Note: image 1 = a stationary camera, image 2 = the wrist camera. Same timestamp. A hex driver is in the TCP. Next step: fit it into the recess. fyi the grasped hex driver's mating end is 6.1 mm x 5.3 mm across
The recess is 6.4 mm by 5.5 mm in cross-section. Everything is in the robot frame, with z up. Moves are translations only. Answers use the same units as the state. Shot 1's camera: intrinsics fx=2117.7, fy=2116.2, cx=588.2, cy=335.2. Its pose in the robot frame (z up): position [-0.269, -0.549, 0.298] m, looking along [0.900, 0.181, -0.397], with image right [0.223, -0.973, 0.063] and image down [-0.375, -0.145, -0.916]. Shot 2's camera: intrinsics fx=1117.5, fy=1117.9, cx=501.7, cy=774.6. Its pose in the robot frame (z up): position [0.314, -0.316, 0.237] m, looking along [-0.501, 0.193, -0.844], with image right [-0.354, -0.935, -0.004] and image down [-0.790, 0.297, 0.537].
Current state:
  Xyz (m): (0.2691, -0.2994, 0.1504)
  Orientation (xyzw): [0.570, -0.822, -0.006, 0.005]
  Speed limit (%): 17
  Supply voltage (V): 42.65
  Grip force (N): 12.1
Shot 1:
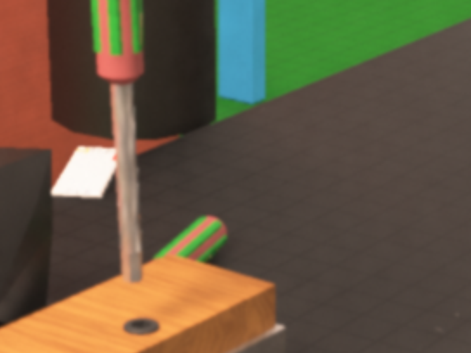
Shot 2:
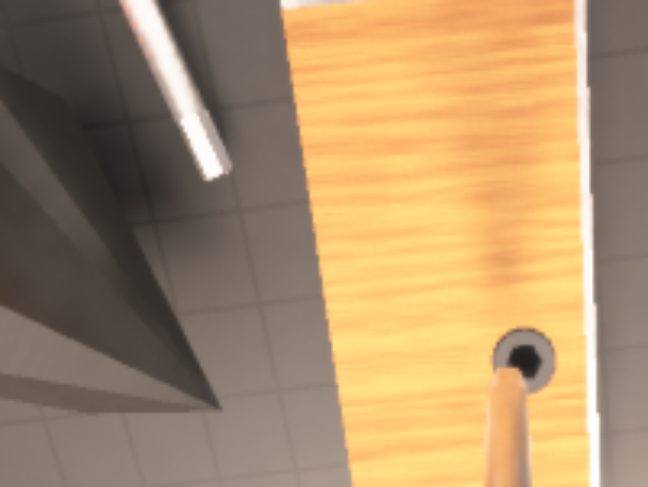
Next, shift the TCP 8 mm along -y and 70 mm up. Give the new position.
(0.2691, -0.3074, 0.2204)
